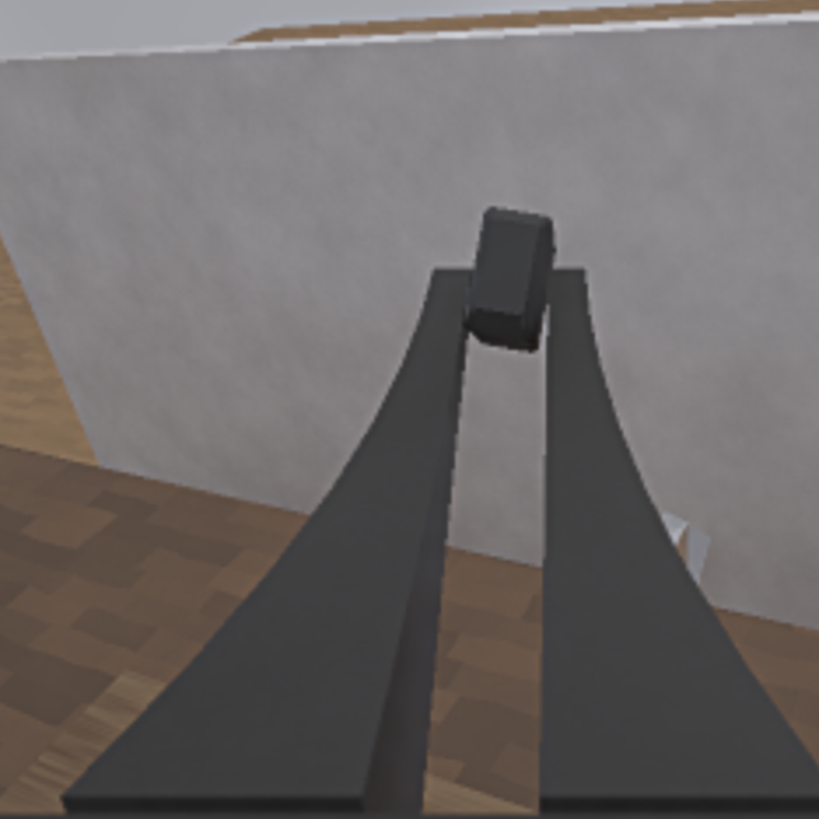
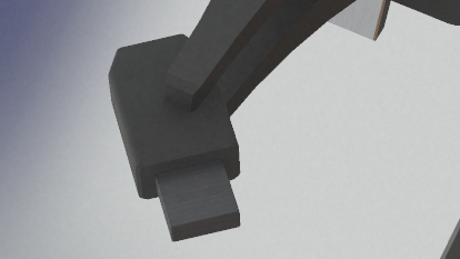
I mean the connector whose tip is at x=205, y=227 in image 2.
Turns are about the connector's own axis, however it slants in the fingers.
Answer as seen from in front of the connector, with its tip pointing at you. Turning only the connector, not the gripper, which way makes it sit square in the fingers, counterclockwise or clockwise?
Clockwise
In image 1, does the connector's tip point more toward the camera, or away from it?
Away
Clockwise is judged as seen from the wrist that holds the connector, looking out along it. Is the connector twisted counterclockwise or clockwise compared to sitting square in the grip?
Clockwise
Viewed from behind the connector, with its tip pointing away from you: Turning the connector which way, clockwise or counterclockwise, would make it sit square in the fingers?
Counterclockwise
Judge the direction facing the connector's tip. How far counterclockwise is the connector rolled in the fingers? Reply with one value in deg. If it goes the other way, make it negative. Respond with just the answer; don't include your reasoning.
10
